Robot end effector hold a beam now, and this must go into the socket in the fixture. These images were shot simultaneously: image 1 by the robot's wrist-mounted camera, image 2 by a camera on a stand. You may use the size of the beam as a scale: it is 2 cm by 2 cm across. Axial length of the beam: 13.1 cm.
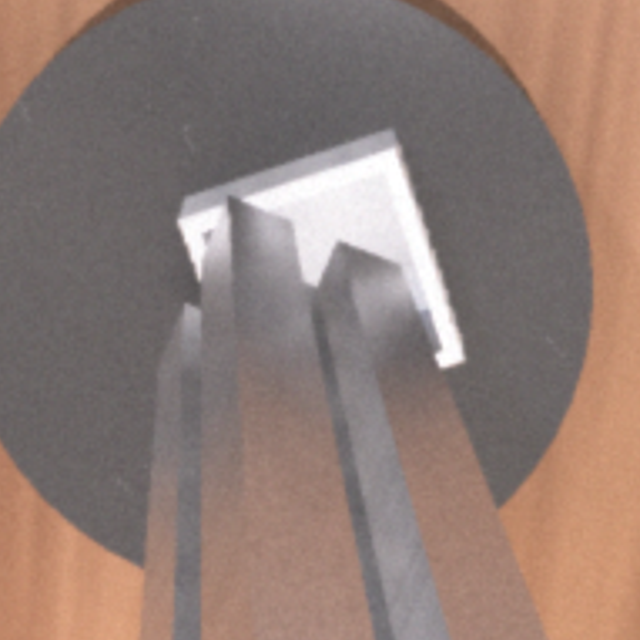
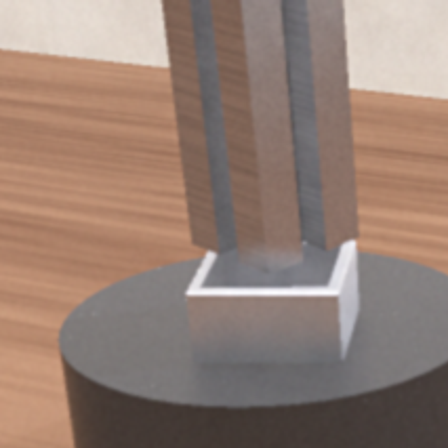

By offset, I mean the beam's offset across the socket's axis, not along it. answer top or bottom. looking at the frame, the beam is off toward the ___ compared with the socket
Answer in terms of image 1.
bottom
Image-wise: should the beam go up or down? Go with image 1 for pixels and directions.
Up
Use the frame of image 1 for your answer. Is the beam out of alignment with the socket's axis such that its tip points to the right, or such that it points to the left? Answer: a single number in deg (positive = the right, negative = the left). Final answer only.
-3.2
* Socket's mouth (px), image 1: (323, 292)
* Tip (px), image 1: (279, 314)
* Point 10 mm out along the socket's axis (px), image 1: (323, 316)
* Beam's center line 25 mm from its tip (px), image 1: (288, 379)
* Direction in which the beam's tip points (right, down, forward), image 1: [-0.07, -0.34, 0.94]
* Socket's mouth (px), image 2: (273, 265)
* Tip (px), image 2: (275, 240)
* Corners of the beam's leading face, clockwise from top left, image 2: (191, 244), (281, 209), (359, 237), (268, 274)
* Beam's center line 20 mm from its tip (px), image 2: (263, 120)
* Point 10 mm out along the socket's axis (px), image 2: (268, 205)
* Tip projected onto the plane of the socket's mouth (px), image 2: (276, 254)
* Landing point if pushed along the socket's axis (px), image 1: (279, 309)
